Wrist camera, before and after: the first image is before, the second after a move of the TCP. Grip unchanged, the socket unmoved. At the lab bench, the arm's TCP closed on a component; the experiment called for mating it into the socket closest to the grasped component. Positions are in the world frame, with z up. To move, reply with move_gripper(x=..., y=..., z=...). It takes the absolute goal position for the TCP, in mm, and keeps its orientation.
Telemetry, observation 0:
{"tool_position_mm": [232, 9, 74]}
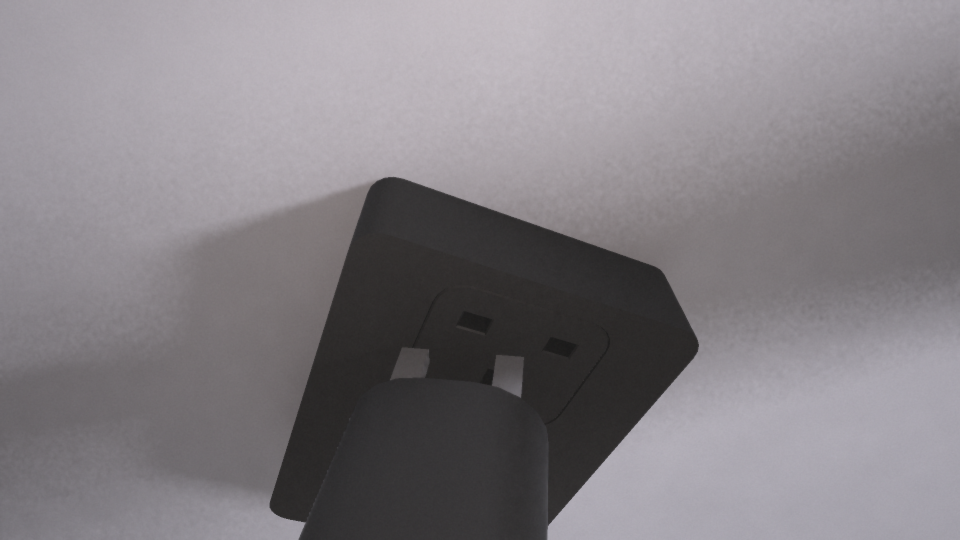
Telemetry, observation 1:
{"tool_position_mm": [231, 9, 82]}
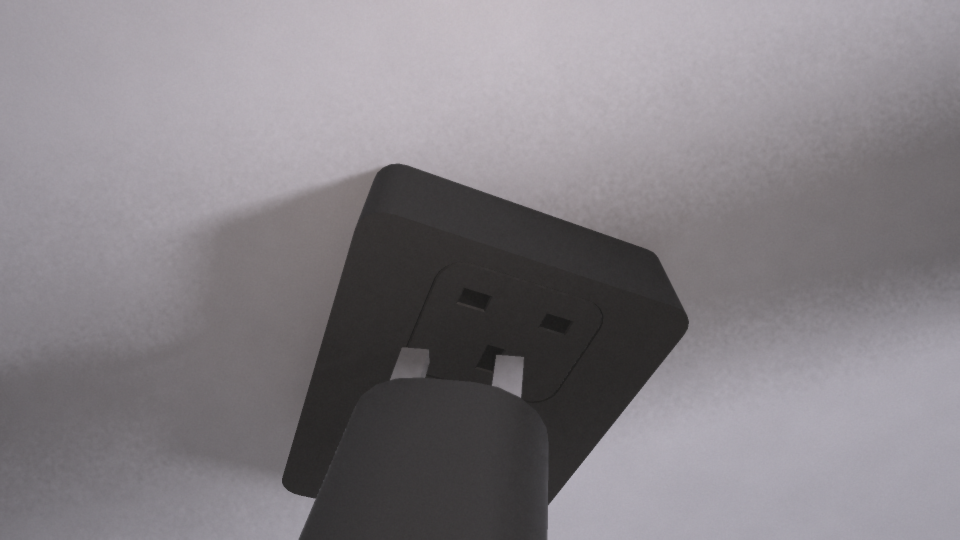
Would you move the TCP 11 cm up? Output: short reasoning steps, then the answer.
Now at [231, 9, 82]
Move by [0, 0, 110]
x: 231 + 0 = 231
y: 9 + 0 = 9
z: 82 + 110 = 192
Answer: move_gripper(x=231, y=9, z=192)
